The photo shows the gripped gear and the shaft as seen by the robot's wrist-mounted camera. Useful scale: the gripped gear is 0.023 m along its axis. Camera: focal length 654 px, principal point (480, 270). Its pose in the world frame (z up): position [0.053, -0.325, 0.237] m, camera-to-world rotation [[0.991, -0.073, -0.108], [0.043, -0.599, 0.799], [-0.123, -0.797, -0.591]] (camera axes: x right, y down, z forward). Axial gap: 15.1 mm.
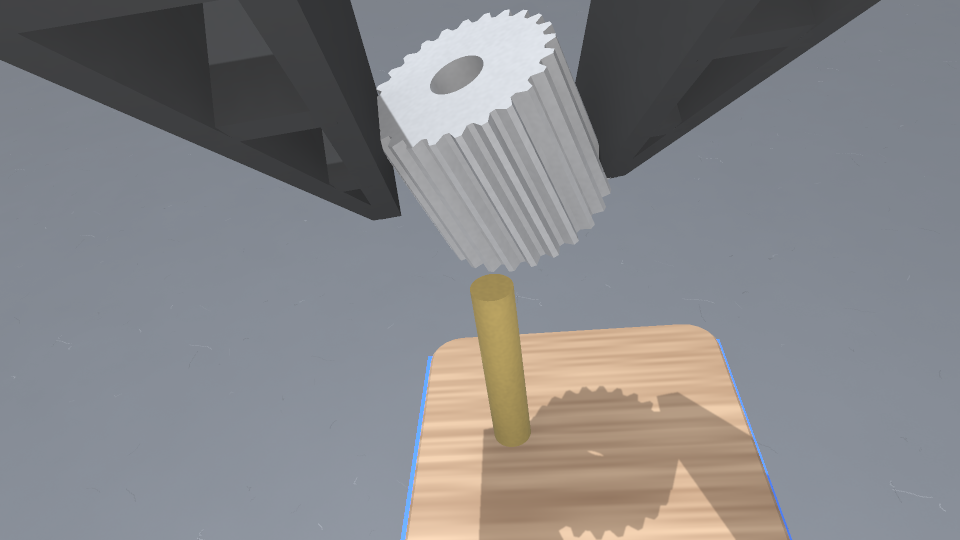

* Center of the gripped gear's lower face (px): (525, 202)
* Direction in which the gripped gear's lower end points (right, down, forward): [0.42, 0.61, 0.68]

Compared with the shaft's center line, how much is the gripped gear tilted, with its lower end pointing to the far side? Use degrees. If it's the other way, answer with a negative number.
+10

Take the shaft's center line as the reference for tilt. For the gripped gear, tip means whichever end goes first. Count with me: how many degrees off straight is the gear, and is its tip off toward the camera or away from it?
10 degrees, away from the camera.
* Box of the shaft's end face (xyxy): [469, 273, 513, 301]
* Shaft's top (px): (491, 287)
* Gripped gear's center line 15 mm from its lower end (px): (484, 126)

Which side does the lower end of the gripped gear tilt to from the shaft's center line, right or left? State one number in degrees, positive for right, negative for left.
+18

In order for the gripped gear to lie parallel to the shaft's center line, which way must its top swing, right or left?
Right

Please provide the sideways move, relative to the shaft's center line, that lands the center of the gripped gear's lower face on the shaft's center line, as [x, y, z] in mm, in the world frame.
[-6.8, -0.5, 0.0]
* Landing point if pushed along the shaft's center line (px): (533, 282)

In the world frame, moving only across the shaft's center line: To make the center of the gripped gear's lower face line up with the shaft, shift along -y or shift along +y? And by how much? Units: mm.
0 mm

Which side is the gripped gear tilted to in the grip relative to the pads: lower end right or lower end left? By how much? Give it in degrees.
Right, 19 degrees

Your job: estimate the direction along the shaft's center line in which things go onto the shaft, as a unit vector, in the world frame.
[0.00, 0.00, -1.00]

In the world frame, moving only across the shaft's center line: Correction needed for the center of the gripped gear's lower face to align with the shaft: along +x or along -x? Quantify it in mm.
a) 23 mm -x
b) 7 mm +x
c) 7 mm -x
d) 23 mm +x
c

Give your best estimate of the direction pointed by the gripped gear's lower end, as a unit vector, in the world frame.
[0.29, 0.19, -0.94]
